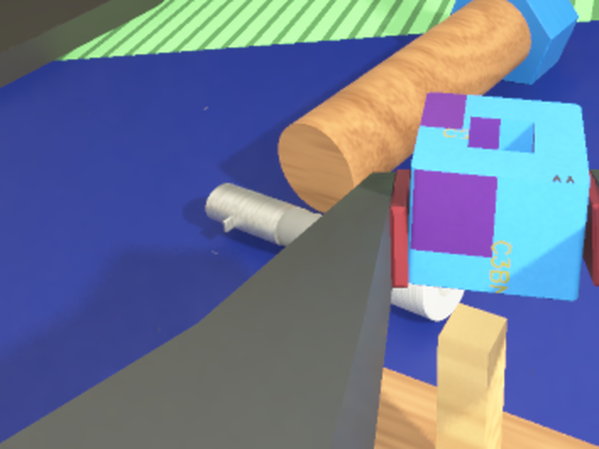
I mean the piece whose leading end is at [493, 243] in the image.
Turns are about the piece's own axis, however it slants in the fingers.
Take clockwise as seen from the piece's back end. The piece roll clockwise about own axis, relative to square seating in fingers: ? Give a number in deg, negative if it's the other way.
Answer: 5
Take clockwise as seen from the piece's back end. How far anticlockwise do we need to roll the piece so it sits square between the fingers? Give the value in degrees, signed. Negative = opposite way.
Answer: 5
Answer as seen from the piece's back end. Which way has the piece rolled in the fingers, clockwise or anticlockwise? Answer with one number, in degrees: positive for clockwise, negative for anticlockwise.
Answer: 5
